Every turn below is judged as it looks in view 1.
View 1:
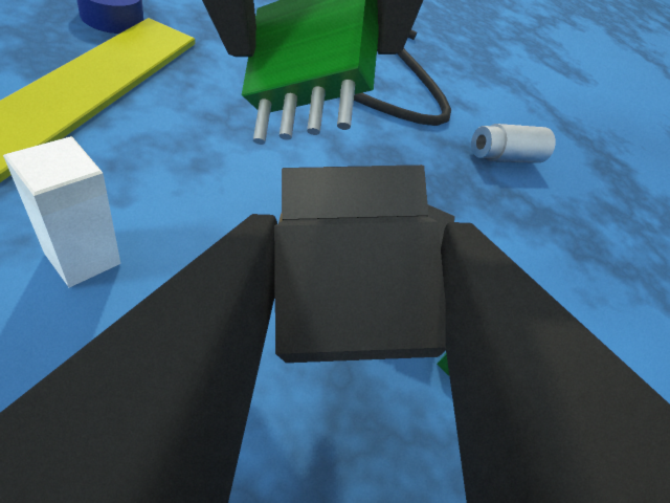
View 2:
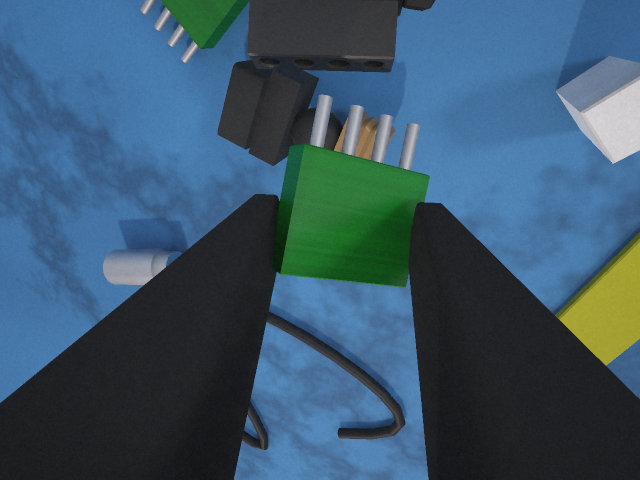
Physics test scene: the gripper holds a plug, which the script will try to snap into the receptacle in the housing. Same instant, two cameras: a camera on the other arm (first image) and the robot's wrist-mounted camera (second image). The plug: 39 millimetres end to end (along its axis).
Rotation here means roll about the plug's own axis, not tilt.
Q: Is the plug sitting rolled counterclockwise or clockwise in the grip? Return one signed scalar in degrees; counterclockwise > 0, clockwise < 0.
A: +28
